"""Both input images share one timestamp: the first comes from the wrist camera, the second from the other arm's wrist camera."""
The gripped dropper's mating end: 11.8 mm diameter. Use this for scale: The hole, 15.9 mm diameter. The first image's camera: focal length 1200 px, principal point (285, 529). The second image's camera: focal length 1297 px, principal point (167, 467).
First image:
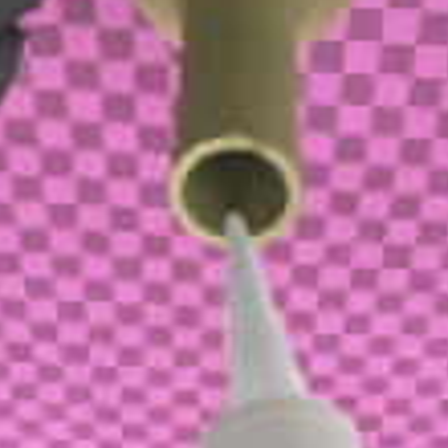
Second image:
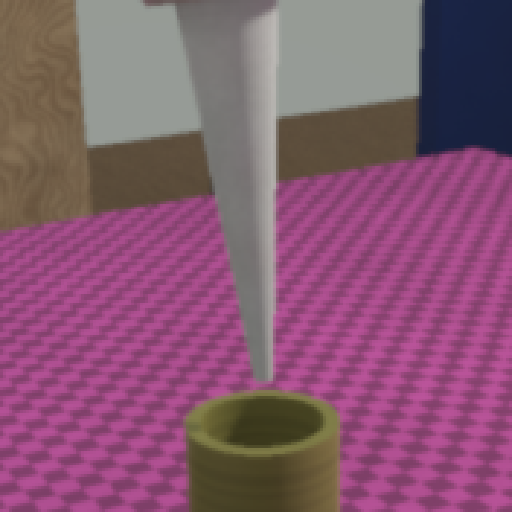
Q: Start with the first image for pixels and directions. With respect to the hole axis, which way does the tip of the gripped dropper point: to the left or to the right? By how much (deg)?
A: left, 7°
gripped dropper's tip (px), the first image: (234, 220)
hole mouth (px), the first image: (235, 195)
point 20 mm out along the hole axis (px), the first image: (233, 283)
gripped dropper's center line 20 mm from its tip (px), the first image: (250, 310)
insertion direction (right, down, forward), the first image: [-0.01, -0.78, 0.63]
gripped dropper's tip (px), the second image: (264, 379)
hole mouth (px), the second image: (262, 420)
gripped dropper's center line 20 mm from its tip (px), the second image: (248, 220)
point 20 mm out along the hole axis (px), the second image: (258, 269)
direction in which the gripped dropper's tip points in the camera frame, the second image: [0.12, 0.93, 0.34]
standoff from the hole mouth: 5.6 mm
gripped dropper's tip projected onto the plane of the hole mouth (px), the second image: (264, 420)
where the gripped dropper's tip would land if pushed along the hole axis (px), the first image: (234, 197)
